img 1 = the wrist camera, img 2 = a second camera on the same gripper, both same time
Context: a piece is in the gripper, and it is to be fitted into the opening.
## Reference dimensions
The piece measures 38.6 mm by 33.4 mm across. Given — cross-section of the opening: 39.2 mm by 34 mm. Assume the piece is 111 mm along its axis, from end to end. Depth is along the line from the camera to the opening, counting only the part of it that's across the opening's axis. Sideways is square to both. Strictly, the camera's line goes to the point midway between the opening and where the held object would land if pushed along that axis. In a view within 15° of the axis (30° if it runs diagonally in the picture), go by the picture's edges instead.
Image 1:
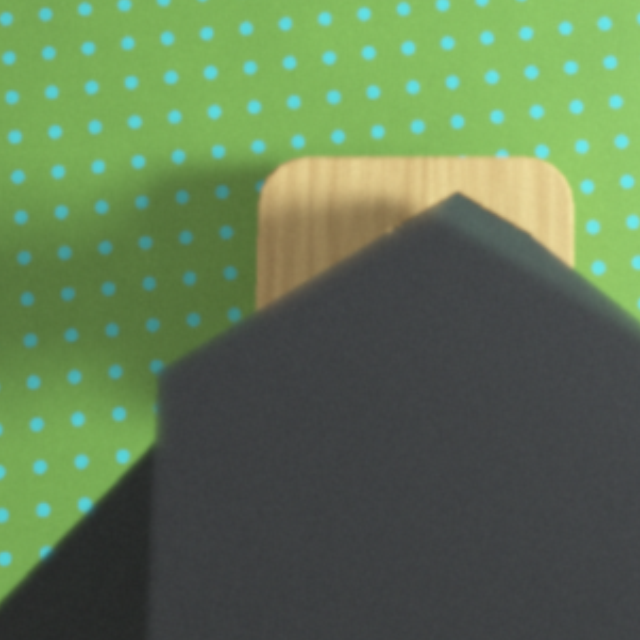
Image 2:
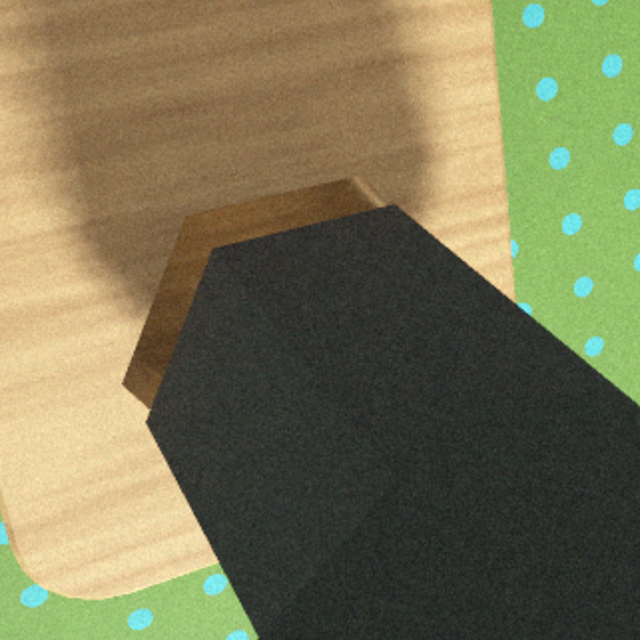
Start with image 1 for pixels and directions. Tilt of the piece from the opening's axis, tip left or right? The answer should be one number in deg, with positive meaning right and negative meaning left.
0

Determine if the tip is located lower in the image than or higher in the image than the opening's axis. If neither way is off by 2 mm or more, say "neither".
neither
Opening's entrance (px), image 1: (457, 277)
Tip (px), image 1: (456, 283)
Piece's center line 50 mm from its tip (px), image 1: (451, 330)
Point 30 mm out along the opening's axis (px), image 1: (455, 298)
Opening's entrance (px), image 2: (299, 334)
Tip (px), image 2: (327, 368)
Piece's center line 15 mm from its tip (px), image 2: (379, 431)
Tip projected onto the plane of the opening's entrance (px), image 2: (299, 334)
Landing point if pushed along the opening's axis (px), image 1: (457, 277)
